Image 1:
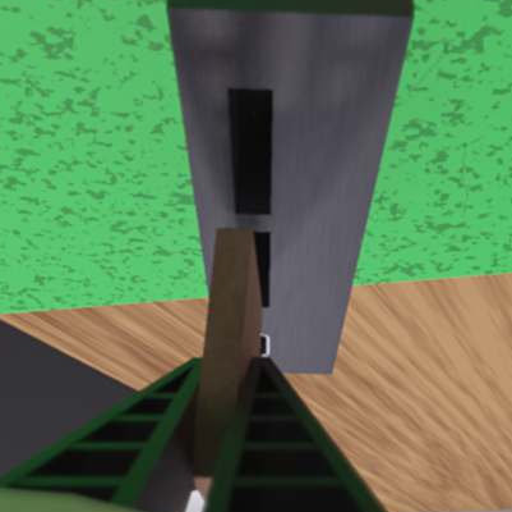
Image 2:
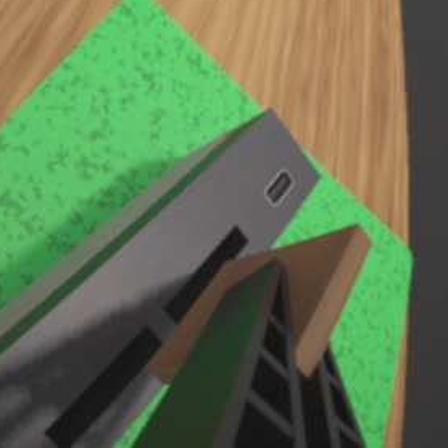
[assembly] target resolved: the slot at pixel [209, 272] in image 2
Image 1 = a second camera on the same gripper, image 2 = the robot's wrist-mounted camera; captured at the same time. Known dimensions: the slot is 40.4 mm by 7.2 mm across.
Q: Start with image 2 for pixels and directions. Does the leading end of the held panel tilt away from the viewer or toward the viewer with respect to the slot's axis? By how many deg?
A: 1° toward
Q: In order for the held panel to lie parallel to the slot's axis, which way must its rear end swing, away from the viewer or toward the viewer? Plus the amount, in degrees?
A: 1° toward
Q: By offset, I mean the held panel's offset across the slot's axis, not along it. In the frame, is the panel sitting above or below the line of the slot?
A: Below
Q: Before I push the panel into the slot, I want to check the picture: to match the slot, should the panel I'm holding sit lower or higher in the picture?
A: higher
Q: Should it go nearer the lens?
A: No
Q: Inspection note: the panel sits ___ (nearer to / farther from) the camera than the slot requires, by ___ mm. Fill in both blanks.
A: Nearer to, 17.2 mm
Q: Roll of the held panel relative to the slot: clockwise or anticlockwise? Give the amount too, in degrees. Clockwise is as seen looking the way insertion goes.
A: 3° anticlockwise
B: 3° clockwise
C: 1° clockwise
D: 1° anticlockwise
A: A
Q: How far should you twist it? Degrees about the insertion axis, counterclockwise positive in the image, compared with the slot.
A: -3
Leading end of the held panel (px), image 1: (242, 274)
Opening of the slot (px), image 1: (254, 272)
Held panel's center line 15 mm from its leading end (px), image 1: (235, 345)
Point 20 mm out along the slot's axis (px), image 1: (250, 356)
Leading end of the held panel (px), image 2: (196, 319)
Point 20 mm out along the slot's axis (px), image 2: (256, 257)
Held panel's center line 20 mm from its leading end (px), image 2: (251, 311)
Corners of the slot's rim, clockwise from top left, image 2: (235, 223), (249, 241), (178, 327), (162, 307)
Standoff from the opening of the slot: 10.2 mm
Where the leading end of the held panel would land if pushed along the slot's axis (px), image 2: (173, 323)
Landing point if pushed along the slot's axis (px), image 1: (244, 229)
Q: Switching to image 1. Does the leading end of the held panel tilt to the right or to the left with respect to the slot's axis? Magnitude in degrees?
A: 2° right
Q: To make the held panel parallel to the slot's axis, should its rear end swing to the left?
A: No
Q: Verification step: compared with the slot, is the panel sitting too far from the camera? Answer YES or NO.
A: NO
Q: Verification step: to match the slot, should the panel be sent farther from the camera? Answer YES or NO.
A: YES
